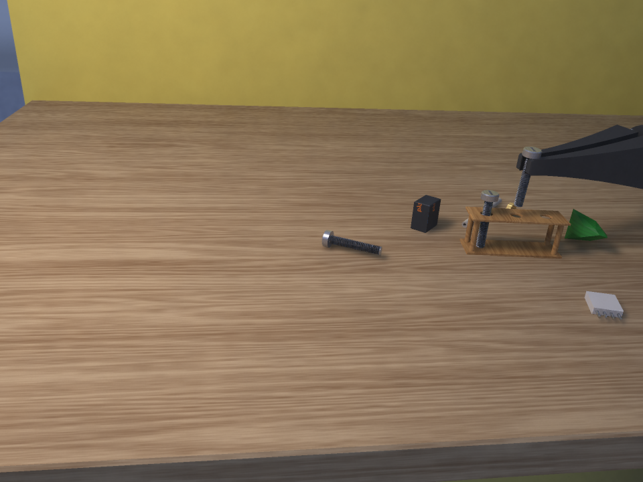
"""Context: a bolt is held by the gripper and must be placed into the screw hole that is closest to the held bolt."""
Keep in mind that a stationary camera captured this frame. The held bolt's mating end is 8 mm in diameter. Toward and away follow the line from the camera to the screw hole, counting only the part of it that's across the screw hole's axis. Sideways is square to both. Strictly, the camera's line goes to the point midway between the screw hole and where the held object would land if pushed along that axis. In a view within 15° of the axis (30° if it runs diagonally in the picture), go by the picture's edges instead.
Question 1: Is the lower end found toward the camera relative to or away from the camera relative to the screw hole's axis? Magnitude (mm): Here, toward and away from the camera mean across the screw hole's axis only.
Can't tell exactly from this view: somewhere between 6.0 mm toward and 5.0 mm away. I'd look again from closer, or from another side.
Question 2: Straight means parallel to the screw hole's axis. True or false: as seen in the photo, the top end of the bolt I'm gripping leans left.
False
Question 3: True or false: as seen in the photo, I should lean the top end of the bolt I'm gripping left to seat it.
True
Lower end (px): [517, 205]
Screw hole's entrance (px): [516, 215]
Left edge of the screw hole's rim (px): [510, 214]
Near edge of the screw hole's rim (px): [516, 216]
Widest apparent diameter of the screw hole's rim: 11 px
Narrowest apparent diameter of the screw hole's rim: 4 px
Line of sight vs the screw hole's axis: 69 deg
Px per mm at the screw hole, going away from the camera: 0.4
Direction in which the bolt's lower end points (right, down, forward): [-0.07, 0.87, 0.49]
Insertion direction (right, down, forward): [-0.05, 0.89, 0.44]
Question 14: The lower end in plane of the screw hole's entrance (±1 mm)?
No
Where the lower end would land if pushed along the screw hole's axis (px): [515, 214]
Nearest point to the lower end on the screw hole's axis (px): [518, 205]
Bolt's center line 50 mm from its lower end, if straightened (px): [530, 150]
